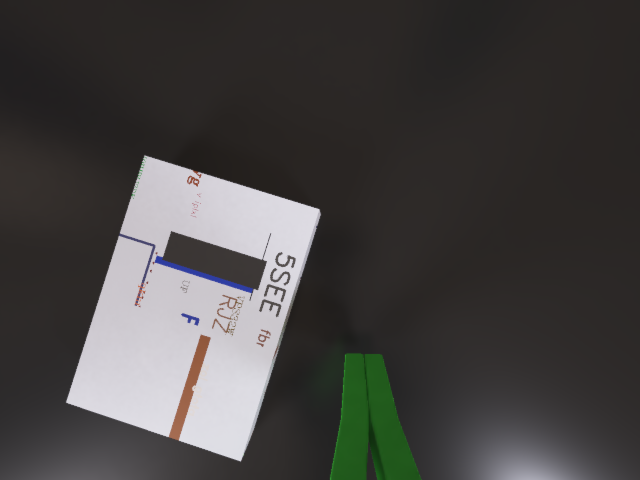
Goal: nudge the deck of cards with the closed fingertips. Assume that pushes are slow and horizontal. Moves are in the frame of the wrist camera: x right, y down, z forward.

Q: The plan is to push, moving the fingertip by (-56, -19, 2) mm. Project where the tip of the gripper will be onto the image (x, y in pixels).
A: (214, 313)

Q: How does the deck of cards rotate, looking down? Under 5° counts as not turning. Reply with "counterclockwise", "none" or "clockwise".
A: none
